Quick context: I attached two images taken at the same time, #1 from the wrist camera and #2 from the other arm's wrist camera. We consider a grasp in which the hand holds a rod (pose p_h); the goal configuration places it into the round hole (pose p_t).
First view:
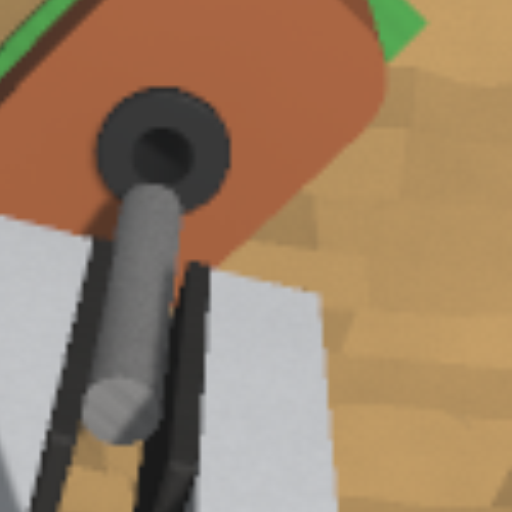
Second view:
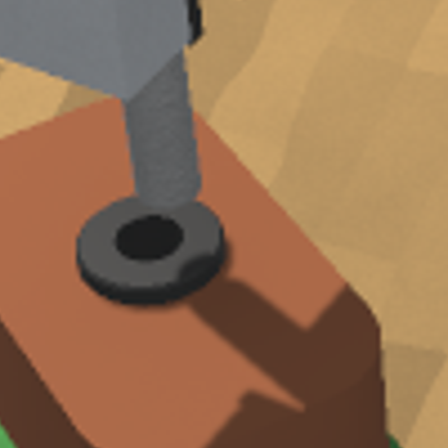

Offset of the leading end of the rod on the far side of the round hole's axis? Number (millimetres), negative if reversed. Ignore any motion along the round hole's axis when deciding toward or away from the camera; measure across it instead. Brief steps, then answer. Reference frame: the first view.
The first view: tip at (151, 212), round hole at (162, 157)
The second view: tip at (168, 187), round hole at (149, 238)
Let g be the gap along the axis, d the offset away from the first view's camera, and s the offset to the right in the first view
s ≈ -0.3 mm
In the first view it looks 6.5 mm out along the axis: 0.39 g + 0.92 d = 6.5
In the second view it looks 5.0 mm out along the axis: 0.77 g - 0.36 d + 0.53 s = 5.0
Solving: g = 8.3 mm, d = 3.5 mm
Final answer: 3.5
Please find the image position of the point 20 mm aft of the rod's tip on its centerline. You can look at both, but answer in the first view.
(138, 290)
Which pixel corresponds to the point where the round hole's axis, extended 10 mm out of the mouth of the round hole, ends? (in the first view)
(157, 190)
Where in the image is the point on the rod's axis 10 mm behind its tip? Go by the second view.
(157, 111)
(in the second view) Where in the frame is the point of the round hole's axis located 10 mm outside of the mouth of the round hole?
(139, 165)
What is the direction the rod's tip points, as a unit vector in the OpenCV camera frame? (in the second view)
[0.10, 0.84, 0.53]
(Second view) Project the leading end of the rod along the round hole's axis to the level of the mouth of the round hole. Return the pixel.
(176, 248)
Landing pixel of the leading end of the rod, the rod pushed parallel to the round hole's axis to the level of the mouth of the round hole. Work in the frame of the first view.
(156, 183)
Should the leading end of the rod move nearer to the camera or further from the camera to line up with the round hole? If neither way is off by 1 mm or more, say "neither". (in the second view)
Further
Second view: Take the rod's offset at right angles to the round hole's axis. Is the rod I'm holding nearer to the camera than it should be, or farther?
It's nearer than it should be.
